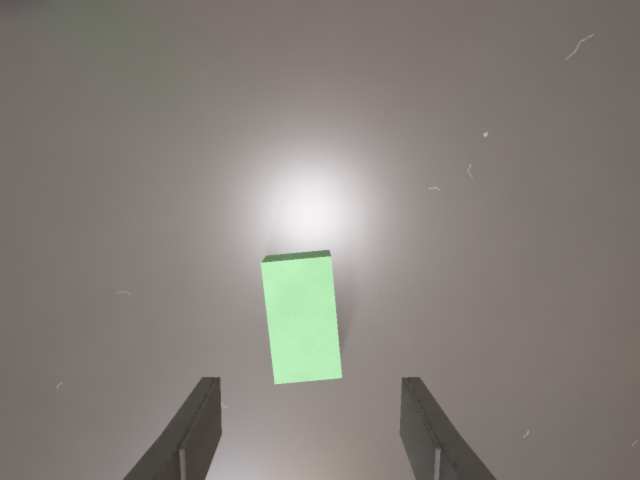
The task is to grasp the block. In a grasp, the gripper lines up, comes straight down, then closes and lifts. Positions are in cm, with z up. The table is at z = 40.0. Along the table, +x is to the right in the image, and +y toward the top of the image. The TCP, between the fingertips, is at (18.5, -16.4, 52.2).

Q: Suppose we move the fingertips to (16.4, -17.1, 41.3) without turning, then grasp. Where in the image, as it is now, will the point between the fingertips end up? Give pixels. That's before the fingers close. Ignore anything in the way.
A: (278, 316)

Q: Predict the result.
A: A finger hits the block on the way in.

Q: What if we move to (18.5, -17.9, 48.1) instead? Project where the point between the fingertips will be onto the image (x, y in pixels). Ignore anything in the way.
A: (311, 385)

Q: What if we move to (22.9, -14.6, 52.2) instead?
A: (447, 353)
